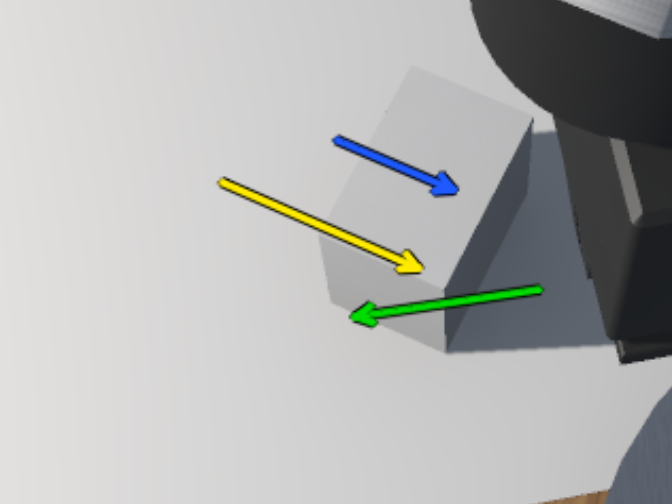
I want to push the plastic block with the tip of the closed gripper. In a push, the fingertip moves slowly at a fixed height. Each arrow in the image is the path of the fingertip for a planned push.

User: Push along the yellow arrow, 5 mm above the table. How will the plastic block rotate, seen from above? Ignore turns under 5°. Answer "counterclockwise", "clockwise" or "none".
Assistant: counterclockwise

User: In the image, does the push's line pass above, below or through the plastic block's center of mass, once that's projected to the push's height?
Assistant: Below it

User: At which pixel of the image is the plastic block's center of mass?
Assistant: (428, 212)

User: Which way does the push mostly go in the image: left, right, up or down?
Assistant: right
